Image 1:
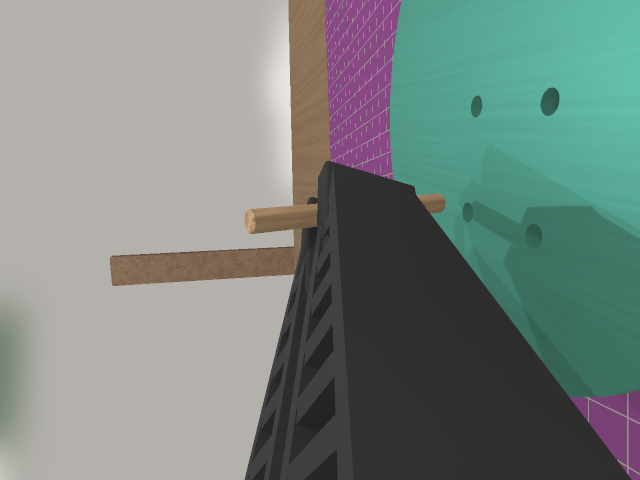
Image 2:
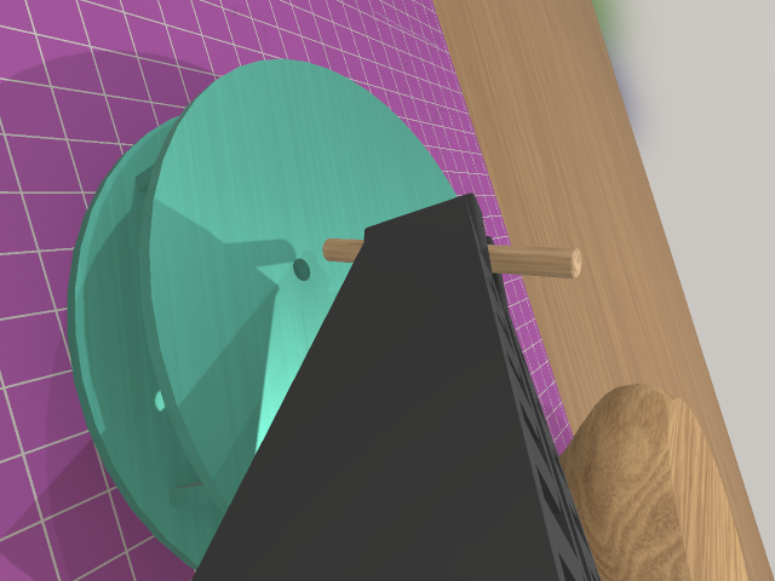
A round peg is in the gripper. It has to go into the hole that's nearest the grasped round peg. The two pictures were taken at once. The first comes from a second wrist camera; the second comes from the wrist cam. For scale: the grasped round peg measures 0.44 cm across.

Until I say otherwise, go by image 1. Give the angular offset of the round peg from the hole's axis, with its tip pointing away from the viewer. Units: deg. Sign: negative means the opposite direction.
20.1

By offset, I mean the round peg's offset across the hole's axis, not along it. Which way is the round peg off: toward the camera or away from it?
Away from the camera, 1.9 mm.

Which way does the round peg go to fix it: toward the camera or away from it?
Toward the camera, 1.9 mm.
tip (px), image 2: (329, 249)
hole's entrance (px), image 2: (301, 269)
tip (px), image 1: (439, 203)
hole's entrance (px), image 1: (467, 212)
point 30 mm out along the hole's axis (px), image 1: (339, 217)

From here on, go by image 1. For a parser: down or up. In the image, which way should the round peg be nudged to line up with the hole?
down

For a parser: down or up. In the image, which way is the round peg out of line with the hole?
up
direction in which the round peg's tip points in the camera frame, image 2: [-0.81, -0.08, 0.58]
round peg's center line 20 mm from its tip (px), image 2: (417, 254)

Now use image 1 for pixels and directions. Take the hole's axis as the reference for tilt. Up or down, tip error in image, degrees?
Up 2.9°

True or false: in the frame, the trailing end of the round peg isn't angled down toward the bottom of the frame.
False
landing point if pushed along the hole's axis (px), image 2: (307, 259)
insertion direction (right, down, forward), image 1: [0.98, -0.05, 0.20]
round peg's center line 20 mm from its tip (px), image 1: (370, 209)
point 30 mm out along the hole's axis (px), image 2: (431, 216)
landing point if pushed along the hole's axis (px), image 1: (463, 202)
